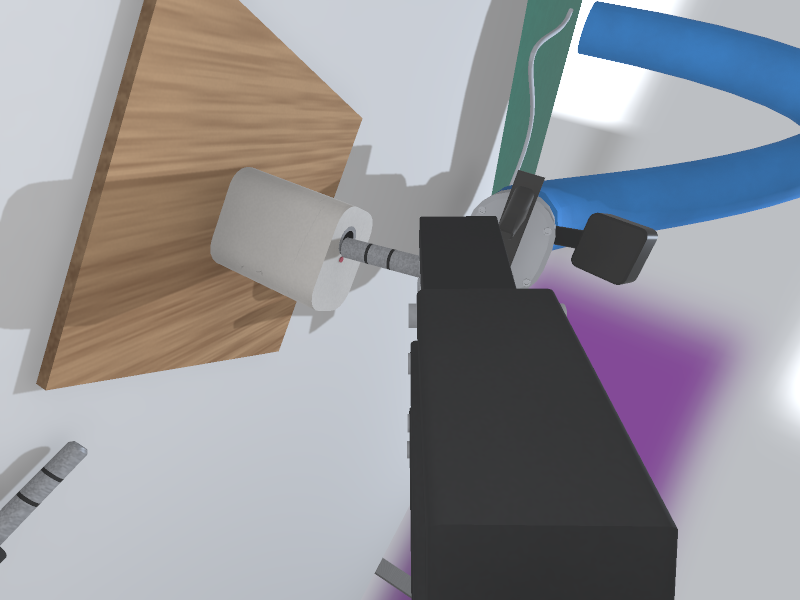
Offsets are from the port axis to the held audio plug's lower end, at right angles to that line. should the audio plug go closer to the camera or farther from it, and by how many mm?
farther from the camera, 2 mm

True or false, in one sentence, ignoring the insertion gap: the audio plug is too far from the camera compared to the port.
False, it is not too far from the camera.

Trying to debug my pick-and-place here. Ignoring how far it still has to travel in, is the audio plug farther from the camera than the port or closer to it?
Closer

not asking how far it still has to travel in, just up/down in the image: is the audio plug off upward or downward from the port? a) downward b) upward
a

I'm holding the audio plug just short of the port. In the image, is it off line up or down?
down

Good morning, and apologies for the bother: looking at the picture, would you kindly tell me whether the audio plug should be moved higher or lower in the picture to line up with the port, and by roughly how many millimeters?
Higher, by 2 mm

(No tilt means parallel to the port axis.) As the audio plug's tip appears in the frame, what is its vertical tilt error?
Tip tilted down

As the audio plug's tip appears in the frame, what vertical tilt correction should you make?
Tip tilted up
